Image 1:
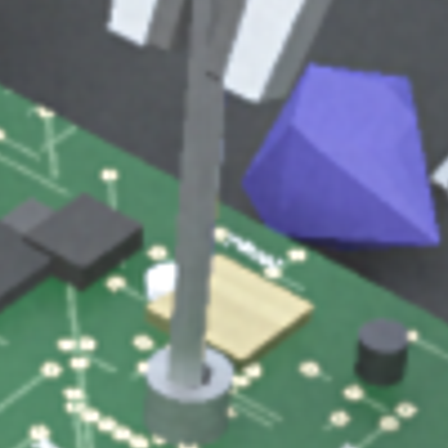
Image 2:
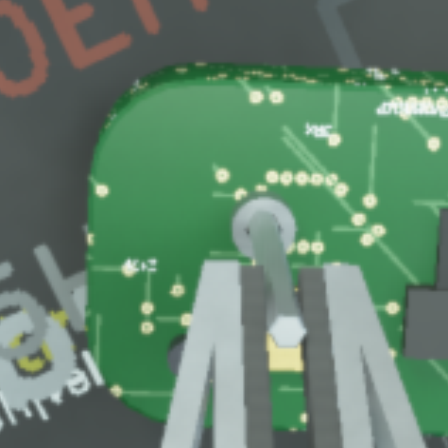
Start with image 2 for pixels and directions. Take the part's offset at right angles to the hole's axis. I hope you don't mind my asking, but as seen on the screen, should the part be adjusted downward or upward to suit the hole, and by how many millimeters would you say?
Downward, 1 mm
